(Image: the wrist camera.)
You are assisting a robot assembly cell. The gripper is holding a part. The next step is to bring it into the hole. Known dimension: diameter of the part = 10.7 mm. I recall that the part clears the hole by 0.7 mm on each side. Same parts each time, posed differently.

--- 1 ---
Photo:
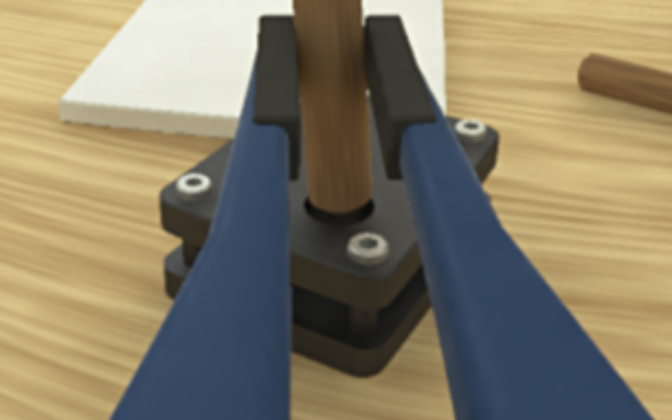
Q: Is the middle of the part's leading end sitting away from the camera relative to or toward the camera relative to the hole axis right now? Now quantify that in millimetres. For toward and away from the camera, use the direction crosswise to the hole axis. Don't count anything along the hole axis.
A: 0 mm
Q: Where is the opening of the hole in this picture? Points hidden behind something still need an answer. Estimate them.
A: (339,205)
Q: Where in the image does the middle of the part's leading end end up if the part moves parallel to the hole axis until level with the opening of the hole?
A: (340,204)

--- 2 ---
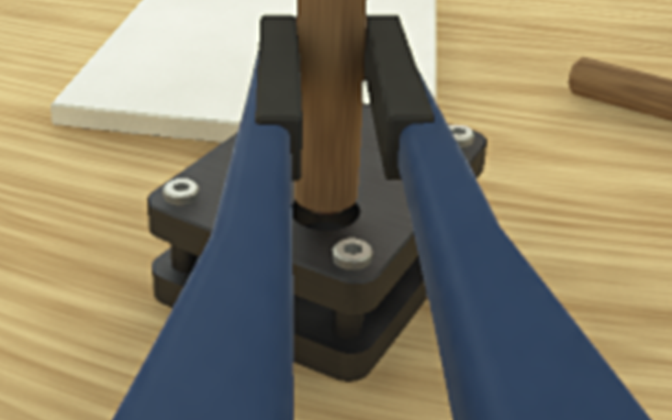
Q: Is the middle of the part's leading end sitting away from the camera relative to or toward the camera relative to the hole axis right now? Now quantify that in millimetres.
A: 0 mm
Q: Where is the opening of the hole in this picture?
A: (325,210)
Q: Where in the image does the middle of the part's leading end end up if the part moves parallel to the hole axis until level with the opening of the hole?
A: (325,210)

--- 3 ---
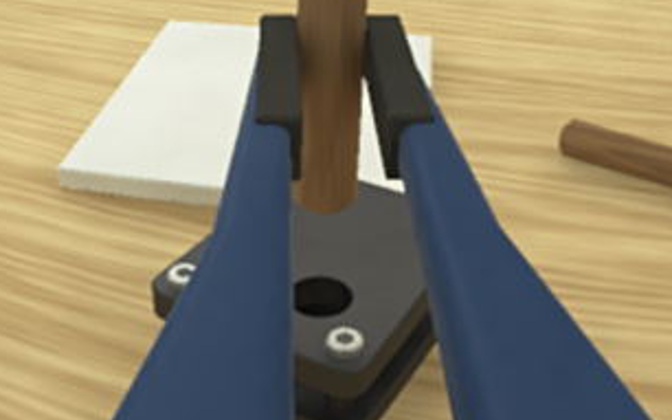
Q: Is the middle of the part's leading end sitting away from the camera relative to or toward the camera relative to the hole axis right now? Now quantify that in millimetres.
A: 0 mm
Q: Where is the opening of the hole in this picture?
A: (320,296)
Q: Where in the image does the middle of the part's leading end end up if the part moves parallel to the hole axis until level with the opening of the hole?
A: (320,296)

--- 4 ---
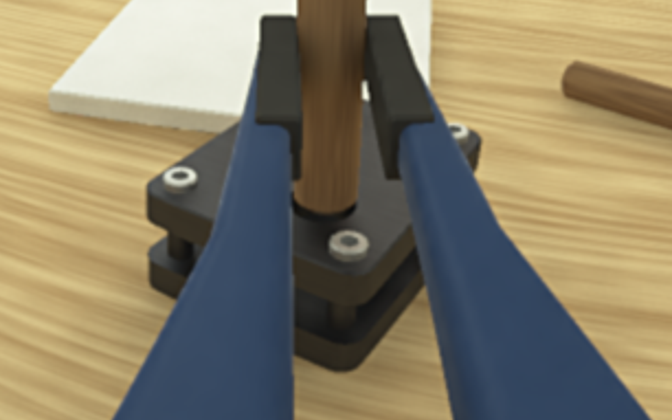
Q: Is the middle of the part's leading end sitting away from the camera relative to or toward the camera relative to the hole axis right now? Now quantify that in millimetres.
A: 2 mm toward
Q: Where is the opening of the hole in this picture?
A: (322,202)
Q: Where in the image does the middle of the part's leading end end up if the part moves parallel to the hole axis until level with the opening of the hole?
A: (324,210)

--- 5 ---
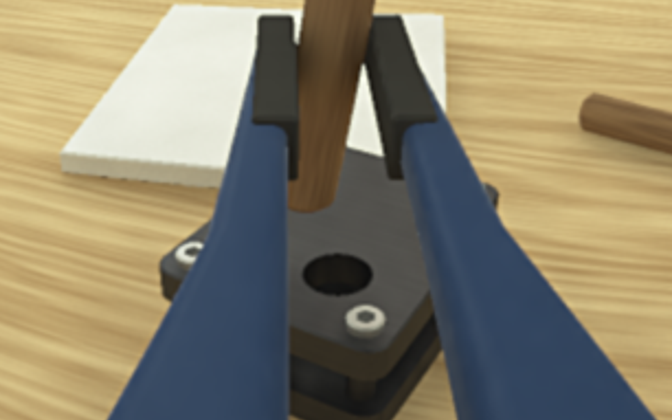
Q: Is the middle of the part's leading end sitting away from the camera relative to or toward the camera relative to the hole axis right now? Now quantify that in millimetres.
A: 5 mm away
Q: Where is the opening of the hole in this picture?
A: (337,274)
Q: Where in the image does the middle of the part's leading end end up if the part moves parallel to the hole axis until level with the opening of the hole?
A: (301,255)

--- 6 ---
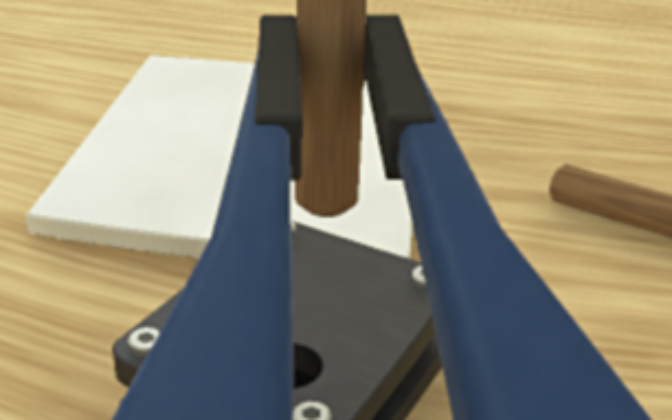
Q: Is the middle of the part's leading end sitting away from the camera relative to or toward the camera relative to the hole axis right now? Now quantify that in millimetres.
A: 11 mm away
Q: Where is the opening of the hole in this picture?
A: (288,365)
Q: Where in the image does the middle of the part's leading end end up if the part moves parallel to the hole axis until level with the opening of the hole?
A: (320,324)

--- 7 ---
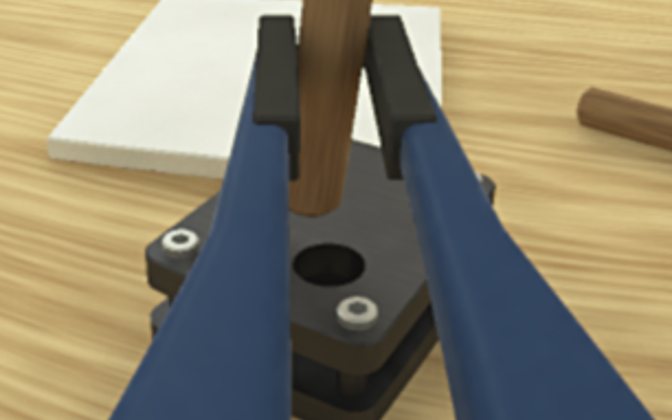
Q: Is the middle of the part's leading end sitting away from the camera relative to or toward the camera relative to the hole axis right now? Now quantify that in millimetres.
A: 6 mm away
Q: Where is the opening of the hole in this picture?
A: (329,264)
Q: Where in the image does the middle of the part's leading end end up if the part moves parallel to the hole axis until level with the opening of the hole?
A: (306,241)

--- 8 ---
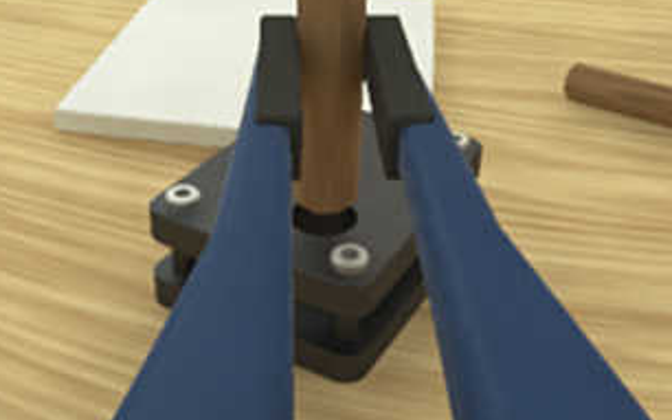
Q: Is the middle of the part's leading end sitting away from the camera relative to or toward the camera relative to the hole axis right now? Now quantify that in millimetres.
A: 3 mm toward
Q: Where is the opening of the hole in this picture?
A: (323,216)
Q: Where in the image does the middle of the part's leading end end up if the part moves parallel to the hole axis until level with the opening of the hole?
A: (324,224)
